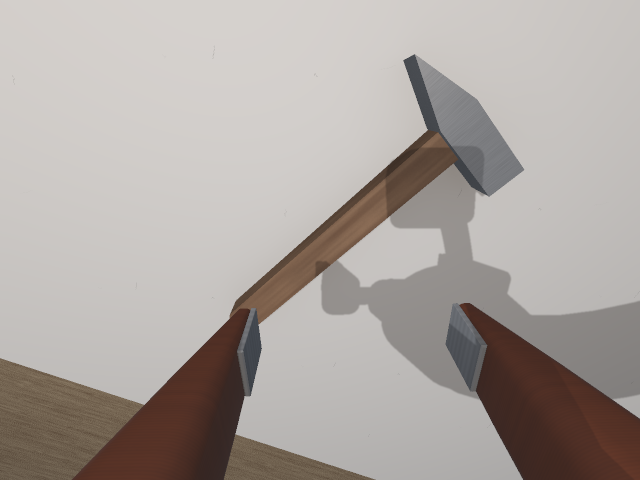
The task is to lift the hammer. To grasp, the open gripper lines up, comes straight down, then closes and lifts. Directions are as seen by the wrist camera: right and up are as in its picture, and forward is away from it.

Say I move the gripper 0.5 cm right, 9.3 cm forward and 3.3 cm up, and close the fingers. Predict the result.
A finger hits the hammer on the way in.
